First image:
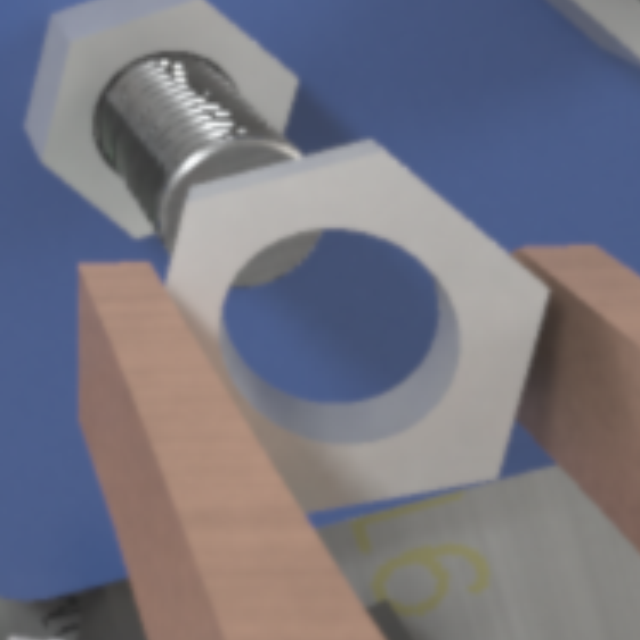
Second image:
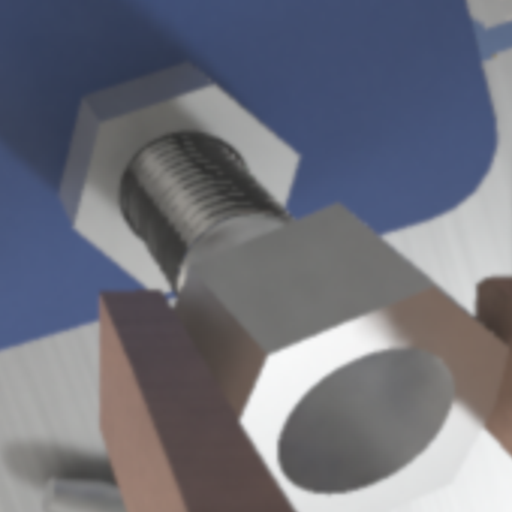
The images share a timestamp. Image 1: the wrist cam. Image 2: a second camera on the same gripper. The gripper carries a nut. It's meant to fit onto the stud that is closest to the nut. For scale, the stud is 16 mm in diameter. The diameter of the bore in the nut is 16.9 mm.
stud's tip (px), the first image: [243, 215]
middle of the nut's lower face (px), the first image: [327, 306]
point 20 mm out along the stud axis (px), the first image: [313, 302]
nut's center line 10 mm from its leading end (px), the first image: [333, 327]
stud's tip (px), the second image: [252, 281]
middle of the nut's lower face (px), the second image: [279, 329]
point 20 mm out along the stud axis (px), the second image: [314, 362]
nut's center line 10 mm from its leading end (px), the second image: [341, 397]
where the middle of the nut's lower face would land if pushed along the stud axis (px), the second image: [231, 265]
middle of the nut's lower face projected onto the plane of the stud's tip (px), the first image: [267, 233]

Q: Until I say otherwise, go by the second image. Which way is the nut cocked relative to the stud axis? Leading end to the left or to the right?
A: left

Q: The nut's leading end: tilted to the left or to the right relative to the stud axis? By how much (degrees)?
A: left, 17 degrees

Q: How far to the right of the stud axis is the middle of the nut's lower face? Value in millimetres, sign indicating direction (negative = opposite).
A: -2.4

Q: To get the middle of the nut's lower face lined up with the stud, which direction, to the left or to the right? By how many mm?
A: right, 2.4 mm

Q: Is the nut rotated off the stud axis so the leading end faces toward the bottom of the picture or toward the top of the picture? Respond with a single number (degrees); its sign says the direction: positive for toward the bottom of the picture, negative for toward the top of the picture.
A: -13

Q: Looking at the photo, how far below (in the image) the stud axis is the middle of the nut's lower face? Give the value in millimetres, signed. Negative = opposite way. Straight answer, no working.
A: -1.7

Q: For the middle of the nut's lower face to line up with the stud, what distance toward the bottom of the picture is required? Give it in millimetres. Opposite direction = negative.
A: 1.7

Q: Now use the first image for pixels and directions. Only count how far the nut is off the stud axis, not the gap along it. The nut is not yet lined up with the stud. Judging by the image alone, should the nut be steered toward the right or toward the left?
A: Toward the left

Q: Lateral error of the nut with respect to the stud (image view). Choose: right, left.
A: Right
